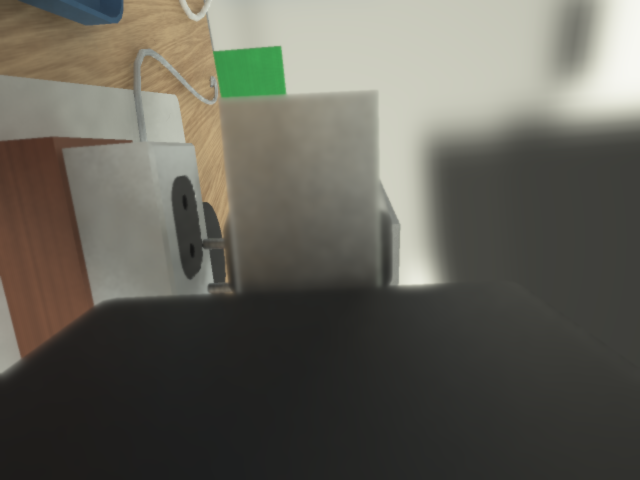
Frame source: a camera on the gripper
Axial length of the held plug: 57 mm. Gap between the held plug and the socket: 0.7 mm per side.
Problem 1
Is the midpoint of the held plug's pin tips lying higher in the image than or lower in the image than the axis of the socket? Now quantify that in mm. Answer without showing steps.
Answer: 17 mm lower
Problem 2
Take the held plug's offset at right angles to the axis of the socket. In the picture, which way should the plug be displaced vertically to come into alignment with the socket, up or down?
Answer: Up
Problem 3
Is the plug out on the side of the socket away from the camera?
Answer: Yes
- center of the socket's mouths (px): [188, 226]
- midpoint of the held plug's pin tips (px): [206, 266]
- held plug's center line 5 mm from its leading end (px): [218, 266]
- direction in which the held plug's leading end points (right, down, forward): [-1.00, 0.05, 0.01]
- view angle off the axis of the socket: 74°
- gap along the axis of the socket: 3 mm
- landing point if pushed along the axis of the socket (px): [199, 267]
